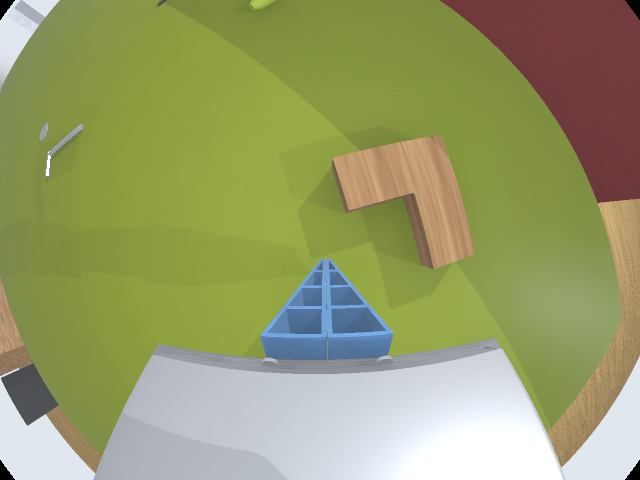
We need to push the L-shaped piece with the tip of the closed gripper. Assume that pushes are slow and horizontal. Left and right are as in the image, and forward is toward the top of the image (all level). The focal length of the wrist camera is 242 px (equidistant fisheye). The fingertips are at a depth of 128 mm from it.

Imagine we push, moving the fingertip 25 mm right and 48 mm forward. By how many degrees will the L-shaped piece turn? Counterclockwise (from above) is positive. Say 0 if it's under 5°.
-24

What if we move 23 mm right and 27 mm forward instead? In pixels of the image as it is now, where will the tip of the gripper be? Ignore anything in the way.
(367, 220)

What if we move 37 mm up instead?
(326, 284)
